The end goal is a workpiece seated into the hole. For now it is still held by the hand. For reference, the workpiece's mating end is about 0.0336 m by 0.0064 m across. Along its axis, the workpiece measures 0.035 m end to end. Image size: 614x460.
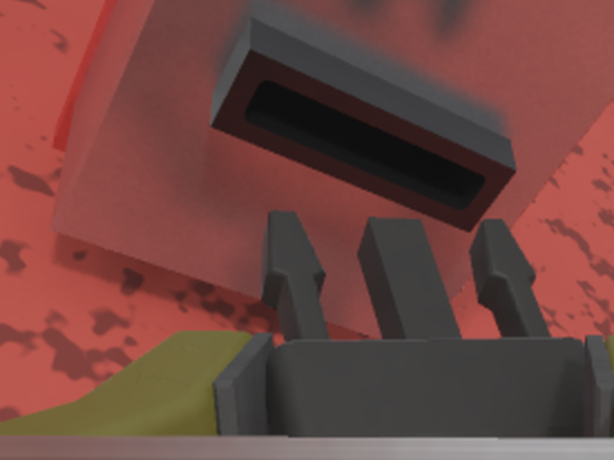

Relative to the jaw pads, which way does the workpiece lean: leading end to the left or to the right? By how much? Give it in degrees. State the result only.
17.5° left
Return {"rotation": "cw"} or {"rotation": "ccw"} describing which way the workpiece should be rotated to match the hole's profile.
{"rotation": "cw"}
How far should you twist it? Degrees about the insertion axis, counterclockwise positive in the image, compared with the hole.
-15.1
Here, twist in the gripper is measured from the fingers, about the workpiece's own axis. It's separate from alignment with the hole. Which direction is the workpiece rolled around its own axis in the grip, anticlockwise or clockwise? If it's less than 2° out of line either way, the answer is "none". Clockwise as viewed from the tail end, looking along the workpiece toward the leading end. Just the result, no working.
clockwise
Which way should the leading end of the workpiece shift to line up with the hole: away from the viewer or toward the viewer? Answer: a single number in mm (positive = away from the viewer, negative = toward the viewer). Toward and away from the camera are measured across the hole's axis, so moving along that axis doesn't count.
2.6
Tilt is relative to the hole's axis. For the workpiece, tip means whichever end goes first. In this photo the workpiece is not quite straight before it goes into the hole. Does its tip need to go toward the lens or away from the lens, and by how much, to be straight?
Away from the lens, 5.4°
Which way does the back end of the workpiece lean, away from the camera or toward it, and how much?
Away from the camera, 5.4 degrees.
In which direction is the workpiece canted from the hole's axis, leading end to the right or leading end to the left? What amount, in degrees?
9.4° left
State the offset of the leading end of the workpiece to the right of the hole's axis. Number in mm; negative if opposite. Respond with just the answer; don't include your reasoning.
1.2
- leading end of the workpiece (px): (387, 233)
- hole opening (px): (370, 149)
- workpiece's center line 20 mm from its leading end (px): (428, 358)
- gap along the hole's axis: 20.7 mm
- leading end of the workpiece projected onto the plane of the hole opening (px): (378, 133)
